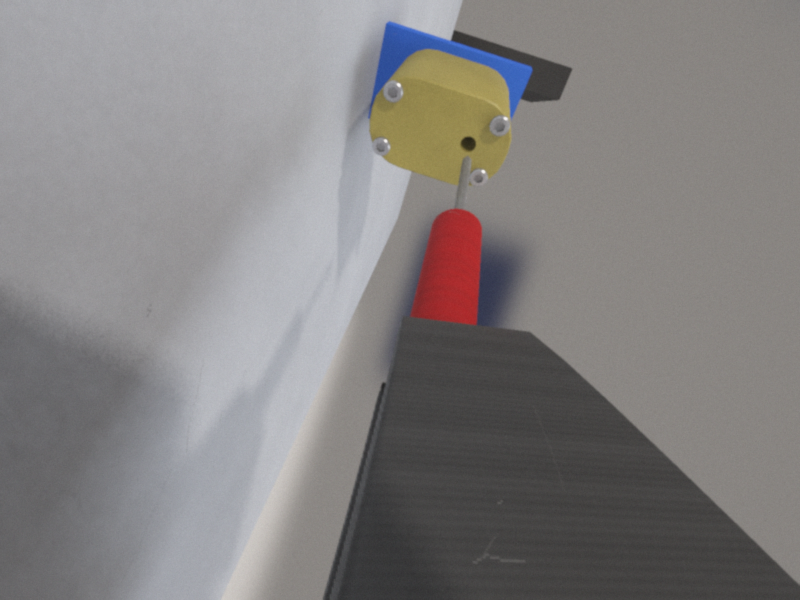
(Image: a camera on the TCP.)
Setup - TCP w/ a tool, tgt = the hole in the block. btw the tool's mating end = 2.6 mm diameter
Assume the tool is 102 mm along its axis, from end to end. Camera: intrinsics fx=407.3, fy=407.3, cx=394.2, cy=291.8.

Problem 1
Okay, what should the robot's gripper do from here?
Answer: It's lined up and straight, so guide it straight in.
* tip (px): (467, 156)
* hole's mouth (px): (468, 144)
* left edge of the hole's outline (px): (460, 143)
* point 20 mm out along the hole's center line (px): (463, 171)
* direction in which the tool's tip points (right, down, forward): [0.19, -0.64, 0.75]
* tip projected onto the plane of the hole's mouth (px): (469, 142)
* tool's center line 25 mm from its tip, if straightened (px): (461, 196)
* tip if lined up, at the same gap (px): (466, 157)
